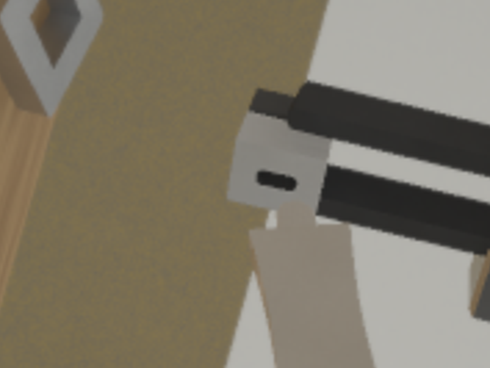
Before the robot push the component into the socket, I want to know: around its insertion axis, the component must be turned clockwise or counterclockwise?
Clockwise
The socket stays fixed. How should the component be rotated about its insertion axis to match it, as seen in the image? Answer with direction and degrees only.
clockwise 13 degrees
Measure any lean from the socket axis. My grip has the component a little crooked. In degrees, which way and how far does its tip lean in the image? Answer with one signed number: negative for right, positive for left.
12°
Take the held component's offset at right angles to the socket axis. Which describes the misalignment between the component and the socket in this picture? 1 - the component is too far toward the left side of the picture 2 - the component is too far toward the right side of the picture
2
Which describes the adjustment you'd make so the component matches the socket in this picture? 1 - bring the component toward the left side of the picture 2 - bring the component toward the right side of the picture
1
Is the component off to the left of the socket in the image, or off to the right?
It's off to the right.
